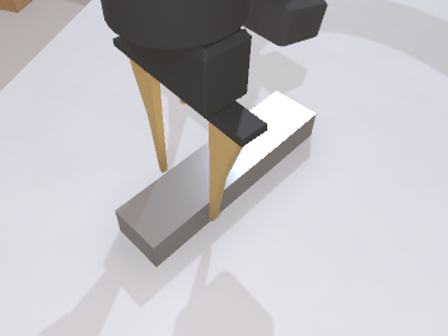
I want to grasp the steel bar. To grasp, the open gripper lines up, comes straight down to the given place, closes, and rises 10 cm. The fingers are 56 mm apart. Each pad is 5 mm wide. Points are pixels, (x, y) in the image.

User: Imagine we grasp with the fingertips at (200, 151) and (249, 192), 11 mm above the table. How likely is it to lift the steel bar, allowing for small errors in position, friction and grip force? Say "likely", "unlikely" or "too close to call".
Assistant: likely
